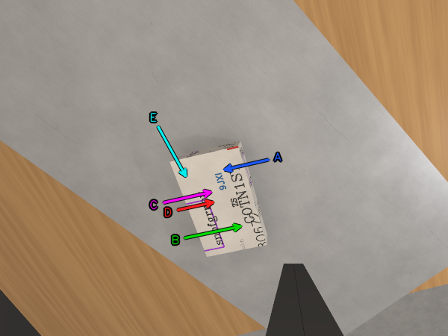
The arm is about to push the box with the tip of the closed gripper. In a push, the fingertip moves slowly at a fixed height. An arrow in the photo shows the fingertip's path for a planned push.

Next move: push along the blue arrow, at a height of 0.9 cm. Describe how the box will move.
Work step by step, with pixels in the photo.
The push goes from (268, 159) to (225, 169).
In the photo, it goes mostly left.
The center of mass is at (223, 201).
The push's line passes above the center of mass.
Pushing left, above the center of mass, turns it counterclockwise.
Answer: It slides, and turns counterclockwise by about 20° (seen from above).
